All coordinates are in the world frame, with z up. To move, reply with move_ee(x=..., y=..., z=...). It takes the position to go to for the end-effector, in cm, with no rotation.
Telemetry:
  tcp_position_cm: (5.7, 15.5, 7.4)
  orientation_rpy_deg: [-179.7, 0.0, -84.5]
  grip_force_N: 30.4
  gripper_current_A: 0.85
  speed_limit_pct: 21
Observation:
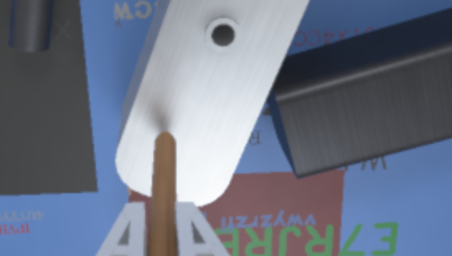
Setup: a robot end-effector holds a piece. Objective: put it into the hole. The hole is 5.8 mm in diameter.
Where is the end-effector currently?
(5.7, 15.5, 7.4)

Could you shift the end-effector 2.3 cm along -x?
move_ee(x=3.4, y=15.5, z=7.4)
